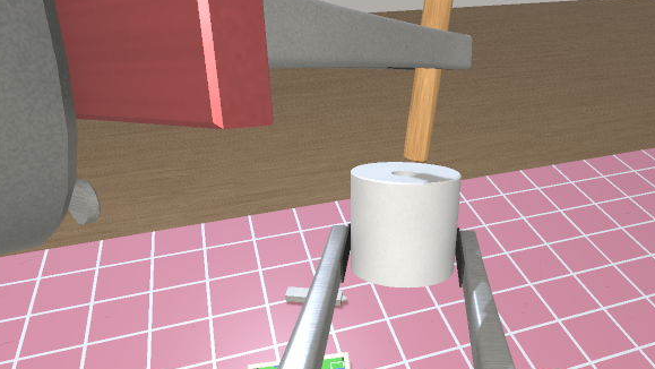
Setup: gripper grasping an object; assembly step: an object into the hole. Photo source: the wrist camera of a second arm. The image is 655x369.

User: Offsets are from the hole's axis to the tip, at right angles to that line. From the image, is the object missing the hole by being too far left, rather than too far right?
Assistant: No

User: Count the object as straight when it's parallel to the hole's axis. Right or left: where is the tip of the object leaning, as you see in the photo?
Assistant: left

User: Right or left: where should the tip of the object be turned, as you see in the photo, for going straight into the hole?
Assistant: right
